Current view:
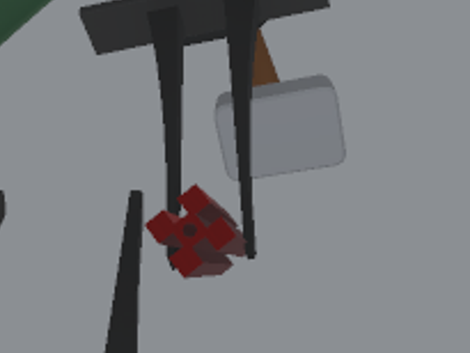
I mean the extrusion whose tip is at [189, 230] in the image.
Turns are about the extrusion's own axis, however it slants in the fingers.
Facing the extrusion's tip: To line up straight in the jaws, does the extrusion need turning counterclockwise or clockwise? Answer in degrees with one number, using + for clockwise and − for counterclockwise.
30

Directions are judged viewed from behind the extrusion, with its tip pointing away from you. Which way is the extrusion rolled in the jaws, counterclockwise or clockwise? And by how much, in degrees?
30 degrees clockwise

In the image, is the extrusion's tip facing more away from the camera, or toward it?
Toward

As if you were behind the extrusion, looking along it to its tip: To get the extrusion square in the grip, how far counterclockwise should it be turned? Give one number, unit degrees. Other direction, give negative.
30
